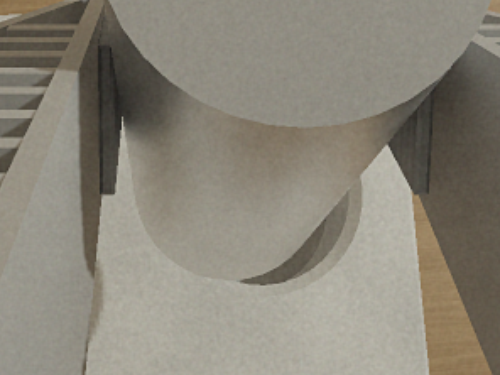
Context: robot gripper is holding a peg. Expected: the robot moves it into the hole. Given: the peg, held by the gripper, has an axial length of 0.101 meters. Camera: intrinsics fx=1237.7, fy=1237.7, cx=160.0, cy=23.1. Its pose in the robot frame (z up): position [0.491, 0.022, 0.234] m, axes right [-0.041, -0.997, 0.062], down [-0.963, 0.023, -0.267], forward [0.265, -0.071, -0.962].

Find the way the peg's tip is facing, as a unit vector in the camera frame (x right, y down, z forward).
[0.01, 0.29, 0.96]
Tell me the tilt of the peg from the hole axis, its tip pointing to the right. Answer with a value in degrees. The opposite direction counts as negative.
4
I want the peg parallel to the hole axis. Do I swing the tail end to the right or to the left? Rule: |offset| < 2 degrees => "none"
right
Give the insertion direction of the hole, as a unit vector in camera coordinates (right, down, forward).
[-0.06, 0.27, 0.96]
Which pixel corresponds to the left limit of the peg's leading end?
[134, 185]
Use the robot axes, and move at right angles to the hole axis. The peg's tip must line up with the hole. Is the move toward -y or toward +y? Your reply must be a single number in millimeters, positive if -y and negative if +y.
10.1
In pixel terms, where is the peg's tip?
[227, 185]
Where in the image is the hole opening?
[260, 190]
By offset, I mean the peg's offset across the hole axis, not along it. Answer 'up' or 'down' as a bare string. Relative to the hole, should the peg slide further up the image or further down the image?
up
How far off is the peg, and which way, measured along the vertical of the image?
4.3 mm toward the bottom
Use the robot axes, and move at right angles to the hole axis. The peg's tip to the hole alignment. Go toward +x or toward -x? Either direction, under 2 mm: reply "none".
+x
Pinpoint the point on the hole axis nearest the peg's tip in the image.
[294, 156]
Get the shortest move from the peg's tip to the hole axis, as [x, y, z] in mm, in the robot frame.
[3.9, -10.1, 0.0]
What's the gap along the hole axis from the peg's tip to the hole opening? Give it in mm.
Unclear from nearly end-on: about 22 to 45 mm. A side view would settle it.
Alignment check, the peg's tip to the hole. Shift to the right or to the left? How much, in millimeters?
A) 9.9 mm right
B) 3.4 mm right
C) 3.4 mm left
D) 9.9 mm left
A
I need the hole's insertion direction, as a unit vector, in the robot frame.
[0.00, 0.00, -1.00]
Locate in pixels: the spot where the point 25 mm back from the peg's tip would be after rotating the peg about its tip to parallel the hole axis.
[250, 157]
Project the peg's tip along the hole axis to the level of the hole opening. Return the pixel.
[203, 214]
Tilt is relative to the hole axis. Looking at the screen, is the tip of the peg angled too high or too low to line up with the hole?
Too low
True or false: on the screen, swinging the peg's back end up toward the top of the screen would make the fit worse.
True
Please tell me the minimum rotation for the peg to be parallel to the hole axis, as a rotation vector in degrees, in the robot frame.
[4, -2, 0]
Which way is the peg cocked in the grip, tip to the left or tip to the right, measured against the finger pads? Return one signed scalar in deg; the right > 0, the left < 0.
0
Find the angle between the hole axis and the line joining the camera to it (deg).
11
